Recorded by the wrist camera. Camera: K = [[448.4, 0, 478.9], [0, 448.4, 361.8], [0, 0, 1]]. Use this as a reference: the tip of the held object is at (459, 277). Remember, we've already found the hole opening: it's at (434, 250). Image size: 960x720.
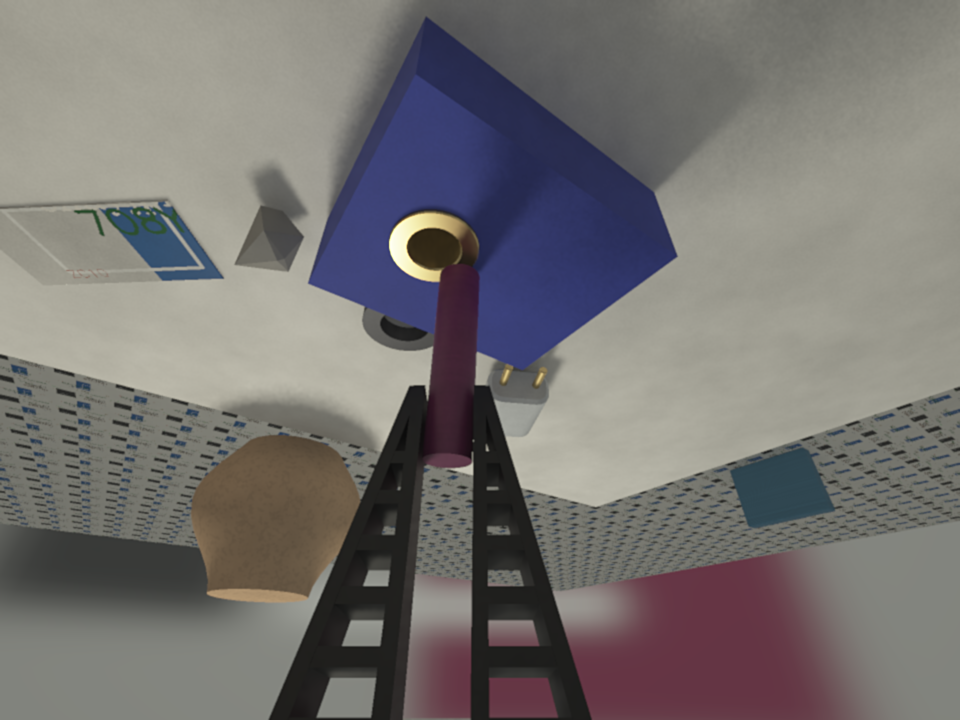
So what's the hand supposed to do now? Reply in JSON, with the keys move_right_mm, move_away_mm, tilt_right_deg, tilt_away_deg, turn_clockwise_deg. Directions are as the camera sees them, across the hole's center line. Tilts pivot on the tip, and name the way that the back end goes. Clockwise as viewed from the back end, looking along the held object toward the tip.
{"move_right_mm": -8.7, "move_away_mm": -8.7, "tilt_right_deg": 1, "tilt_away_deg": -6, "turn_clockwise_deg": 0}
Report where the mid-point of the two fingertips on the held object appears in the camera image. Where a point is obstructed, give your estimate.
(450, 398)
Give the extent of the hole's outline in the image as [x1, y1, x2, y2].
[407, 228, 460, 269]
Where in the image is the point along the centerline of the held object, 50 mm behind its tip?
(450, 418)
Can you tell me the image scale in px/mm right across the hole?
3.2
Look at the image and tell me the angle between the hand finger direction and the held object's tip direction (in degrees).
12°
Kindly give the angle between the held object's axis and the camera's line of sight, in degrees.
50°
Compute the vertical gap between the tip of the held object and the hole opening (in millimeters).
2.3 mm
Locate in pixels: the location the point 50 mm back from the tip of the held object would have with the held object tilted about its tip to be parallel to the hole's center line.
(455, 410)
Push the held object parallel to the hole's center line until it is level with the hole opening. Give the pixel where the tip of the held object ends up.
(460, 272)
